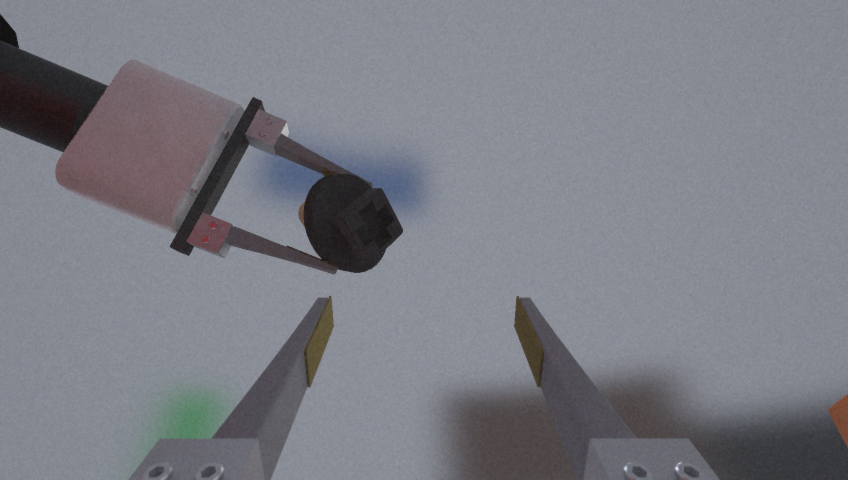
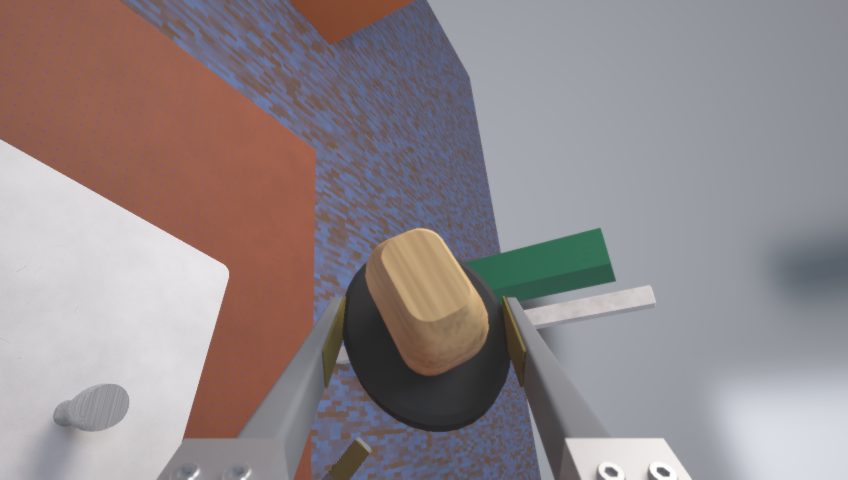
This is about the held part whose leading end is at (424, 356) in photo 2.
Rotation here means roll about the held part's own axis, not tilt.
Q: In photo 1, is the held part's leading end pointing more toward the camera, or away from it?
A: Toward

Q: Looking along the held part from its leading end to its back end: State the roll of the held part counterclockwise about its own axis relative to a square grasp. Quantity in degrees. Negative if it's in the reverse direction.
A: -27.3

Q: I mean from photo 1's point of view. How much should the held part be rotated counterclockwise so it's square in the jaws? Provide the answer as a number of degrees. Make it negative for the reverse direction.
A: 27.3

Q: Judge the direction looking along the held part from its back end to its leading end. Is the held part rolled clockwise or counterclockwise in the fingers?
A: Counterclockwise

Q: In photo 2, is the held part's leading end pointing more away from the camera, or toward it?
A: Away
